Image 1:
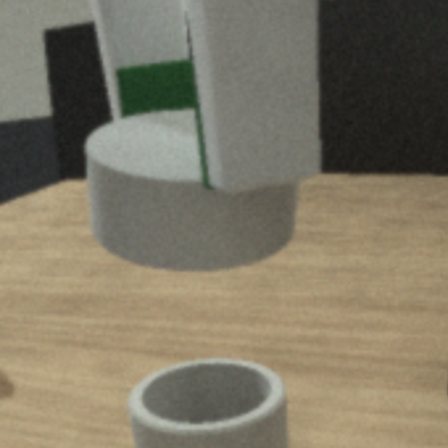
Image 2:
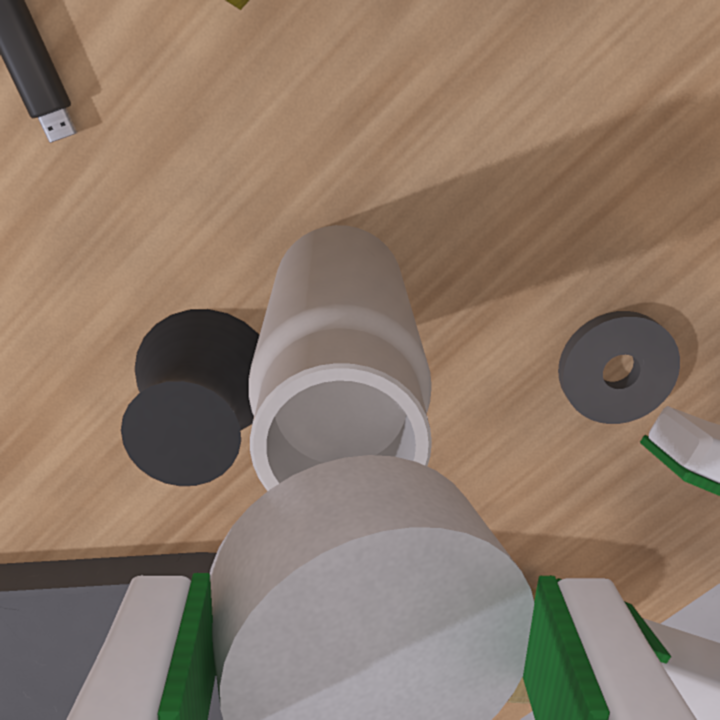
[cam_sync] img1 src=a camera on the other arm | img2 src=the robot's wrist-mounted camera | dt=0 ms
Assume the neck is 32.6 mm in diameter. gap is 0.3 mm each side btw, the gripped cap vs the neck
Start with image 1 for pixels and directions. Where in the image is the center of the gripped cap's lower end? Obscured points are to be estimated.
[193, 221]

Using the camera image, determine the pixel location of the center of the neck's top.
[206, 390]

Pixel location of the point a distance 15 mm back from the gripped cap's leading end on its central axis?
[194, 145]

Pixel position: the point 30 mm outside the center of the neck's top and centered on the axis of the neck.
[192, 248]

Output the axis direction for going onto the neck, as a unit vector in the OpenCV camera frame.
[0.07, 0.93, 0.36]

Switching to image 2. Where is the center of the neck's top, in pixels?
[341, 448]

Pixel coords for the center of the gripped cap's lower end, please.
[350, 578]

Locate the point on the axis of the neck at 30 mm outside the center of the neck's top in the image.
[342, 554]

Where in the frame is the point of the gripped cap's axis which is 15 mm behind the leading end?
[384, 661]

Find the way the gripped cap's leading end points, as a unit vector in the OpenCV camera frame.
[-0.27, -0.37, 0.89]

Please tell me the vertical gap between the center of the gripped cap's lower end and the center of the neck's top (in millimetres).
35.4 mm

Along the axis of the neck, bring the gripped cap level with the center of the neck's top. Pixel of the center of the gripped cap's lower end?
[346, 447]

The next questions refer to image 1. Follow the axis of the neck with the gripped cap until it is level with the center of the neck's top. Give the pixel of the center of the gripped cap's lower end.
[209, 392]

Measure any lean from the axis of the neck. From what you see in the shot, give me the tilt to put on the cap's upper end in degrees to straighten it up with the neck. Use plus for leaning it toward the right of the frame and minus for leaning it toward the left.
-5°

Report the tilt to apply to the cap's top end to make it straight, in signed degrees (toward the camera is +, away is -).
-13°

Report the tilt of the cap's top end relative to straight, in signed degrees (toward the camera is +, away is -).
+13°

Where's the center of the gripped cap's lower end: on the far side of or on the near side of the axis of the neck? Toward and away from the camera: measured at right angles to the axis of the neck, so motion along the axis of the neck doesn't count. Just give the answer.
near side

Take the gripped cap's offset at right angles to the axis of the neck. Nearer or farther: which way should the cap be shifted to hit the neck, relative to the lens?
Farther

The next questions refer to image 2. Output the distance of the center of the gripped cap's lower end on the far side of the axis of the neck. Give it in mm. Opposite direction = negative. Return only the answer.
-0.2
